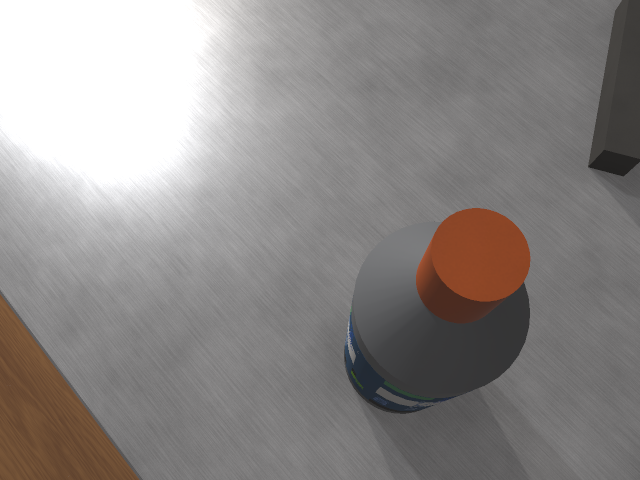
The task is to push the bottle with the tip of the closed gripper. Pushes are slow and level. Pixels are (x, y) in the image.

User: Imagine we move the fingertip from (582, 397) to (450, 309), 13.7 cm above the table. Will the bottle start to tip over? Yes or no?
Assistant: Yes
